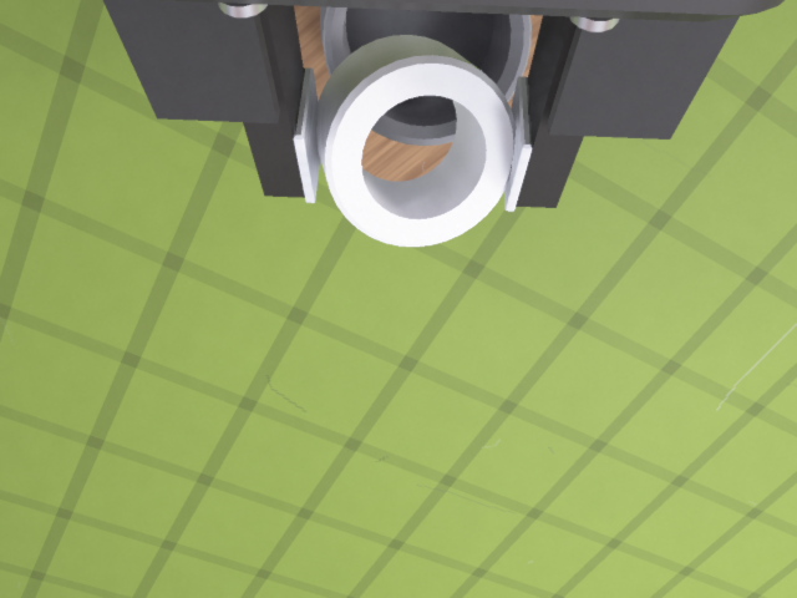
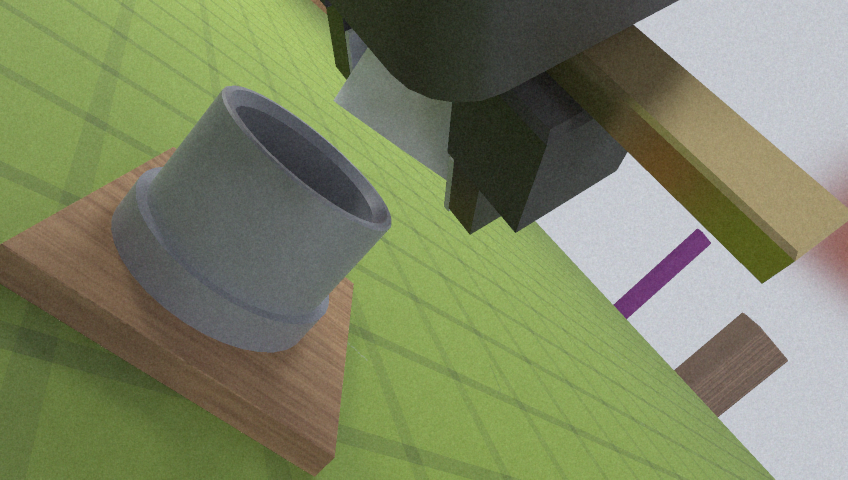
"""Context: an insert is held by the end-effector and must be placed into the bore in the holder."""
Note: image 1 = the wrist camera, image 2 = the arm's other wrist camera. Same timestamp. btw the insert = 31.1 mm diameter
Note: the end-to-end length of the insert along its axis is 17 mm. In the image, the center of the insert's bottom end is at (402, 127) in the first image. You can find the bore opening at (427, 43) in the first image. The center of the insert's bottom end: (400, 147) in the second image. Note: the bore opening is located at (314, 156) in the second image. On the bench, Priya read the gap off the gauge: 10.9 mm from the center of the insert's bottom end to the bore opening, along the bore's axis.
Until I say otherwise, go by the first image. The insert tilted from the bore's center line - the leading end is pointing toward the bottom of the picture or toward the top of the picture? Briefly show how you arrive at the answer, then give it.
Leading end at (402, 127)
10 mm back along its center line: (415, 146)
If it were straight, that would be at (404, 144)
The difference has a component of 1.8 px toward the bottom of the picture
At about 5.97 px/mm, that's 1.8 / 5.97 = 0.3 mm
Its tail end leans asin(0.3 / 10) = 2° that way, so its leading end points toward the top of the picture
Answer: up
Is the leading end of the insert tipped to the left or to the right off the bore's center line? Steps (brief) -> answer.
Leading end at (402, 127)
10 mm back along its center line: (415, 146)
If it were straight, that would be at (404, 144)
The difference has a component of 10.2 px to the right
At about 6.07 px/mm, that's 10.2 / 6.07 = 1.7 mm
Its tail end leans asin(1.7 / 10) = 10° that way, so its leading end points to the left
Answer: left
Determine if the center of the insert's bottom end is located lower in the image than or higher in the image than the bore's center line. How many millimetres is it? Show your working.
Leading end at (402, 127), bore at (427, 43)
Gap along the axis ≈ 10.9 mm
Pushed straight in, it lands at (399, 111)
Its miss has a component of 67.7 px toward the bottom of the picture
Scale that way ≈ 5.53 px/mm
Offset = 67.7 / 5.53 = 12.2 mm
Answer: 12.2 mm lower
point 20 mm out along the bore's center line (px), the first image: (437, 65)
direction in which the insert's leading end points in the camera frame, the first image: [-0.21, -0.53, 0.82]
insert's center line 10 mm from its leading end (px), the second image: (429, 104)
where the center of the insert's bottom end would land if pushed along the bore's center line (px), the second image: (364, 187)
